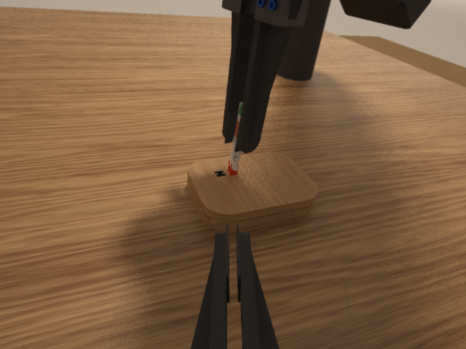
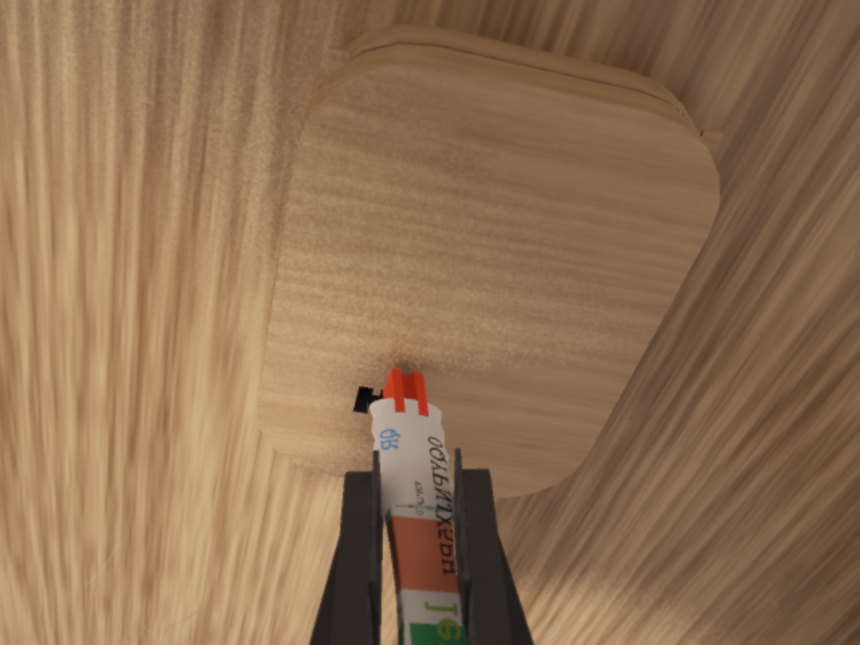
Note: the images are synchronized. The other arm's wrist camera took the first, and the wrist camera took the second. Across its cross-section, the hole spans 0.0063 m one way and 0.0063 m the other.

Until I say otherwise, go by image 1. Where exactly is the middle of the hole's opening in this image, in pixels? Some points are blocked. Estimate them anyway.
[220, 173]
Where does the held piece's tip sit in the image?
[232, 173]
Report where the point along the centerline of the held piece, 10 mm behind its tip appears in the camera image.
[234, 162]
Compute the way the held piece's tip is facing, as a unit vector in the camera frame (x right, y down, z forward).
[-0.14, 0.76, 0.63]
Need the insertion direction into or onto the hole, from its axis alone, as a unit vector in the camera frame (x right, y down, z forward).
[-0.10, 0.82, 0.57]
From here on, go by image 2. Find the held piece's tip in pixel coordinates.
[402, 379]
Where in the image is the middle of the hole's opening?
[374, 401]
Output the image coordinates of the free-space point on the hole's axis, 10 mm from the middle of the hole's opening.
[372, 444]
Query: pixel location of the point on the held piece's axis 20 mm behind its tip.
[413, 472]
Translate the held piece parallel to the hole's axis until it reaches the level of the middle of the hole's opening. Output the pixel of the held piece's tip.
[402, 374]
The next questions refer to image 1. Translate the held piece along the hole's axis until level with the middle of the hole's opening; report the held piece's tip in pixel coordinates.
[231, 174]
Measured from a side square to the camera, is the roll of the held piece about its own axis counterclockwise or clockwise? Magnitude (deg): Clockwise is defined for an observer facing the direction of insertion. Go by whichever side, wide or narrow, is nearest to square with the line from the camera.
Can't tell exactly from this view: probably between 20 degrees clockwise and 32 degrees counterclockwise. A closer look or another angle would help.
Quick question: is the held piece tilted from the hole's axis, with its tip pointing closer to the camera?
No
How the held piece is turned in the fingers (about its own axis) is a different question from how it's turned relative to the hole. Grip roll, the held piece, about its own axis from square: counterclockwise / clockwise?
Clockwise
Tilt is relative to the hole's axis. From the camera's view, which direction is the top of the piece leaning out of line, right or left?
Right
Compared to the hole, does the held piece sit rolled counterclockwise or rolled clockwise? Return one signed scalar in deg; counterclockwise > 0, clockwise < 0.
-4
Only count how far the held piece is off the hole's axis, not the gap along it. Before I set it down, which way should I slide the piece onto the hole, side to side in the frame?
Left
